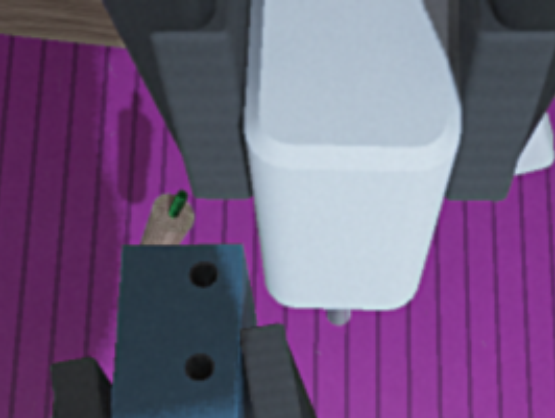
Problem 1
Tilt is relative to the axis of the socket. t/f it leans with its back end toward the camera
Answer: true
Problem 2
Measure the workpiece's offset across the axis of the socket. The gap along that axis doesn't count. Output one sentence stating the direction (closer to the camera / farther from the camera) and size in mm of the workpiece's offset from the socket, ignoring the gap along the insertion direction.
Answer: The workpiece is 5 mm farther from the camera.
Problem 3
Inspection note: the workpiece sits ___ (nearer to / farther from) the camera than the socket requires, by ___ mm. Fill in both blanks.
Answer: Farther from, 5 mm
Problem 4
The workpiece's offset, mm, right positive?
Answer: 27 mm
